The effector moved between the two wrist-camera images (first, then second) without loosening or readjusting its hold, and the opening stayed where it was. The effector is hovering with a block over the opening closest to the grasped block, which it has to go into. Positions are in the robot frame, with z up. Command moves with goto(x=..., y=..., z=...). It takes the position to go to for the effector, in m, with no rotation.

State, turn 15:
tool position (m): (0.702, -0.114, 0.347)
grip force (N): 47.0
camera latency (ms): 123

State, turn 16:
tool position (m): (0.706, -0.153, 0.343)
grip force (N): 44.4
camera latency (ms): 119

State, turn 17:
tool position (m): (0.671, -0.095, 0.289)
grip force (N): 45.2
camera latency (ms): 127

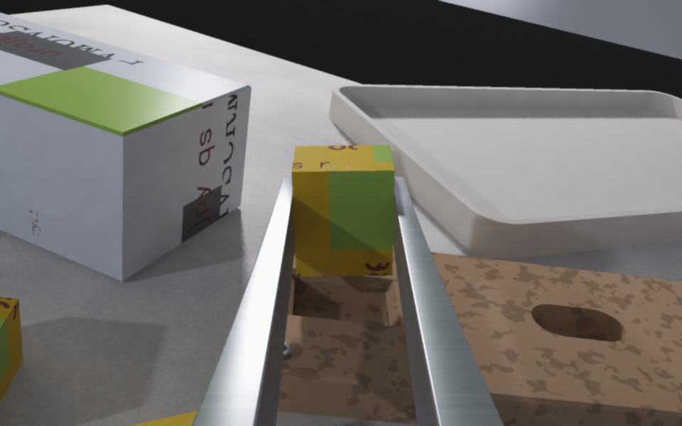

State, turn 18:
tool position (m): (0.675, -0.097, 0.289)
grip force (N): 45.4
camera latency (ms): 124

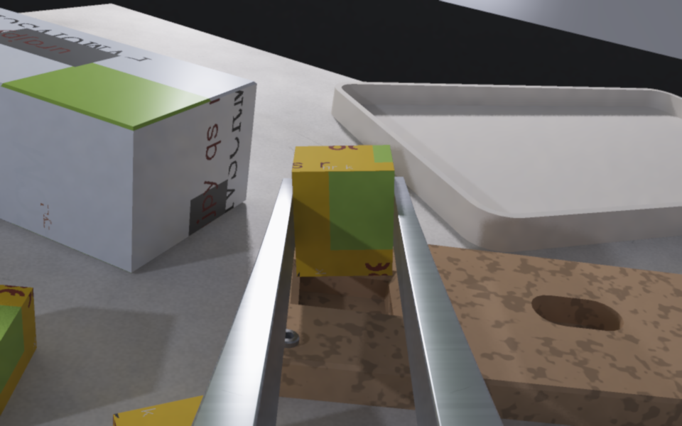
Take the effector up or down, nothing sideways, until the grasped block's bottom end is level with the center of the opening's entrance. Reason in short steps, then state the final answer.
Now at (0.675, -0.097, 0.289)
Move by (0.000, 0.000, -0.006)
x: 0.675 + 0.000 = 0.675
y: -0.097 + 0.000 = -0.097
z: 0.289 - 0.006 = 0.283
=> goto(x=0.675, y=-0.097, z=0.283)

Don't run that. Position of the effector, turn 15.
(0.702, -0.114, 0.347)
